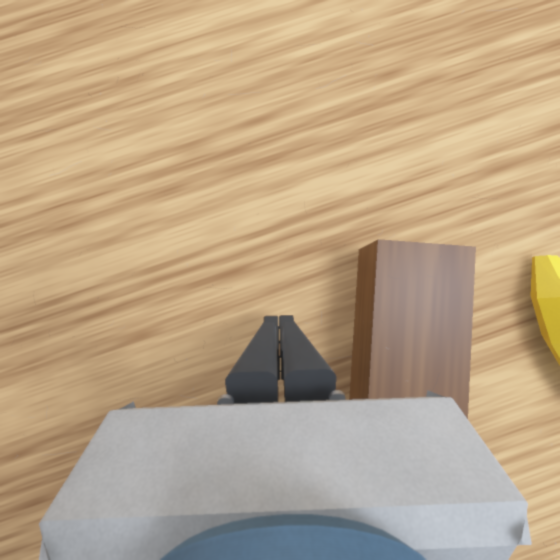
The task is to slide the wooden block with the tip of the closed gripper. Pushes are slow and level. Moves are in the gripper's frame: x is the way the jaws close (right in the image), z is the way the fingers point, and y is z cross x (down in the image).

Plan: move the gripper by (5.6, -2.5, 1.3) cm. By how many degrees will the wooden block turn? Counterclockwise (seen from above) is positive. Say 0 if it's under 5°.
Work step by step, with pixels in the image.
The push goes from (279, 329) to (386, 270).
In the image, it goes mostly right.
The center of mass is at (406, 336).
The push's line passes above the center of mass.
Pushing right, above the center of mass, turns it clockwise.
Answer: -25
